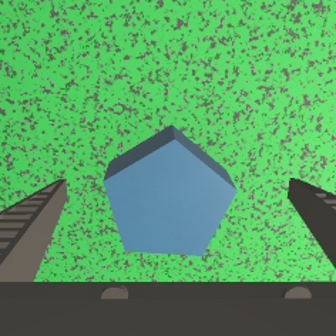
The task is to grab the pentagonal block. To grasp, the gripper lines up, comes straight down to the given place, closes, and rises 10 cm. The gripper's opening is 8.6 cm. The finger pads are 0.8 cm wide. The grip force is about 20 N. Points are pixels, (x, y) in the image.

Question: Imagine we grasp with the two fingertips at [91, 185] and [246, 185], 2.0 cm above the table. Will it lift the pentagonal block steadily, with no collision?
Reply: Yes
